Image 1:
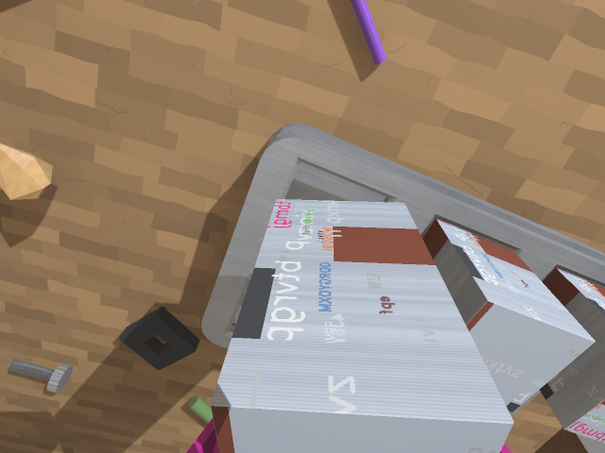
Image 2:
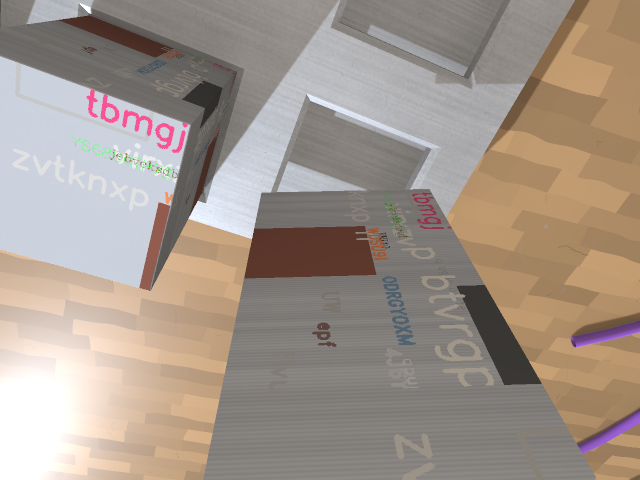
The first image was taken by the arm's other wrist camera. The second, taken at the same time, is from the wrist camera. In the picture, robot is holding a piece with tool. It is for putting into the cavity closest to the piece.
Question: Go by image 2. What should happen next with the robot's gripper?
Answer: Turn the piece 22° clockwise, as seen from its rear end. Shift the piece 4 mm right and 6 mm to the near side. Then slide it straight in.
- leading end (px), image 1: [336, 254]
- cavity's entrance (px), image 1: [325, 222]
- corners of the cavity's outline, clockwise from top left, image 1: [300, 163], [390, 199], [347, 272], [266, 242]
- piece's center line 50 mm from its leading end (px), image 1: [342, 370]
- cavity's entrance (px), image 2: [347, 185]
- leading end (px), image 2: [344, 260]
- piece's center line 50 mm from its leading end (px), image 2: [365, 415]
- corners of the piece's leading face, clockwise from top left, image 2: [261, 192], [429, 188], [412, 316], [272, 320]
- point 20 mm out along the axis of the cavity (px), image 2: [351, 212]
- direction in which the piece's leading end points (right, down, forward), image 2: [-0.04, -0.52, 0.85]
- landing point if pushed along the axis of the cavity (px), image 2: [337, 202]
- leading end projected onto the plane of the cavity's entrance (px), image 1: [333, 209]
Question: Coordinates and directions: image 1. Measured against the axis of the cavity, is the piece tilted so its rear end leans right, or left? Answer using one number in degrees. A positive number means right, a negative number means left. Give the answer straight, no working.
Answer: -1
